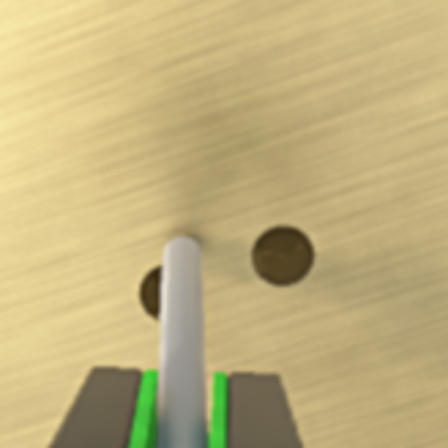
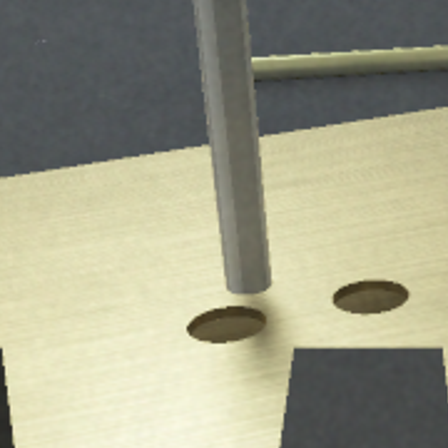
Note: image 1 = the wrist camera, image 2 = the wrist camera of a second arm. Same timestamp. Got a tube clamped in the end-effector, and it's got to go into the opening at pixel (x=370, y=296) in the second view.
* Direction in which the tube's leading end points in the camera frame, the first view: [-0.03, -0.46, 0.89]
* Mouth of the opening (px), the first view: (283, 256)
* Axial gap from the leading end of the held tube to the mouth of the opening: 2.1 mm
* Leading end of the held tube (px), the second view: (248, 284)

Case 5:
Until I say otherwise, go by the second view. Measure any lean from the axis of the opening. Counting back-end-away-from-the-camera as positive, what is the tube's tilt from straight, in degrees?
-2 degrees

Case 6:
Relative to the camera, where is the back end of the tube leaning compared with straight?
Toward the camera

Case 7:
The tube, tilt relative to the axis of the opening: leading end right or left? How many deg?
Left, 1°

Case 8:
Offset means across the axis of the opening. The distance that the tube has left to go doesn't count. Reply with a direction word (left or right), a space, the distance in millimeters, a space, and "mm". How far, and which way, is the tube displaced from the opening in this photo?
left 15.8 mm
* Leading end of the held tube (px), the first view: (182, 255)
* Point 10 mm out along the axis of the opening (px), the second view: (365, 226)
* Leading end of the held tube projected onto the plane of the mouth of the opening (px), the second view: (250, 298)
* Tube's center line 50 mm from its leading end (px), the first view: (182, 386)
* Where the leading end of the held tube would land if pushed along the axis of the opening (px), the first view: (182, 251)
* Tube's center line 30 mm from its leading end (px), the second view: (226, 61)

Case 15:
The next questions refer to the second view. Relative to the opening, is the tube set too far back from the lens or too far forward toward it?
Too far back from the lens, 2.9 mm.

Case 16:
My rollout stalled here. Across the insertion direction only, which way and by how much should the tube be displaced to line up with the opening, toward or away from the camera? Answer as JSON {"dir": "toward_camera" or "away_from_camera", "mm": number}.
{"dir": "toward_camera", "mm": 2.9}
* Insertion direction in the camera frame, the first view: [-0.01, -0.43, 0.90]

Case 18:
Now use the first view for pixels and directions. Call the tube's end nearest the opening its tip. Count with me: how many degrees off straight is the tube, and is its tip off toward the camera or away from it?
2 degrees, toward the camera.
